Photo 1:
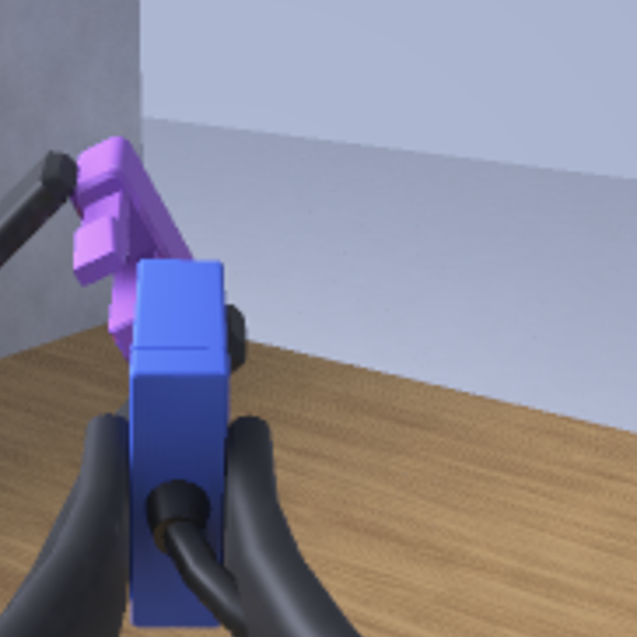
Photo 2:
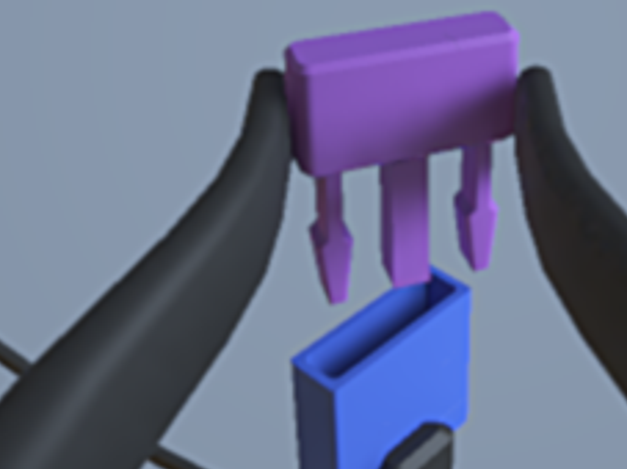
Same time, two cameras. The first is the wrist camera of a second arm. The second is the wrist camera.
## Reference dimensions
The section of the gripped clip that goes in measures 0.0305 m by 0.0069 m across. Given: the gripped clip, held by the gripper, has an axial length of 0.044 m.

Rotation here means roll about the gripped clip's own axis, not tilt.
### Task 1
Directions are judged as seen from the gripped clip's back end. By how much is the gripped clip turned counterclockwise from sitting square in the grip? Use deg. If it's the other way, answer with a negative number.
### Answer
19
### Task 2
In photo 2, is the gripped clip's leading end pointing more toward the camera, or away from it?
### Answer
away
